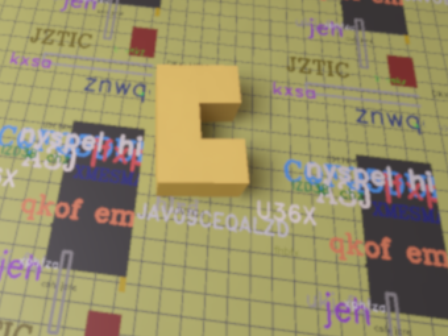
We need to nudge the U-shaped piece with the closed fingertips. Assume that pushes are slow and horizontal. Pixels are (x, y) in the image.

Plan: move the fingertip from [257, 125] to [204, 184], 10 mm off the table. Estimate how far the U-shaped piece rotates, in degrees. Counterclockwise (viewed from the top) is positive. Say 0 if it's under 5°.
-40
